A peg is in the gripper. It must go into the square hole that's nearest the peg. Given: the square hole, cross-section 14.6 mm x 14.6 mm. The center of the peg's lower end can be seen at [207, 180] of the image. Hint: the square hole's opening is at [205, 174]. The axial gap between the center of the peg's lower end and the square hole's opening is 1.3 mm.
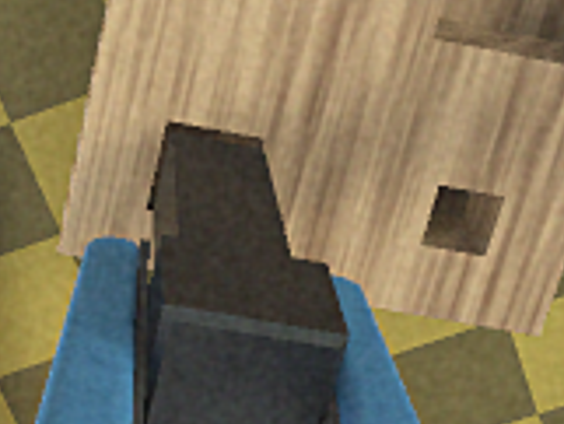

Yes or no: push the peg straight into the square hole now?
Yes. It's lined up and straight, so push it straight in.
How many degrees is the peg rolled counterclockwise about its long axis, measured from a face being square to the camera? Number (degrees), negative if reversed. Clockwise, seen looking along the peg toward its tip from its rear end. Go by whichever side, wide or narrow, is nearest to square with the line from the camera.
-19
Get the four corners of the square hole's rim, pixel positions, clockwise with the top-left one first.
[166, 120], [265, 138], [242, 226], [146, 209]
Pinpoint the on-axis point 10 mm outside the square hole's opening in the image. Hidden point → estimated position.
[209, 209]
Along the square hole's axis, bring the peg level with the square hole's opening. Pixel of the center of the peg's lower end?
[206, 176]
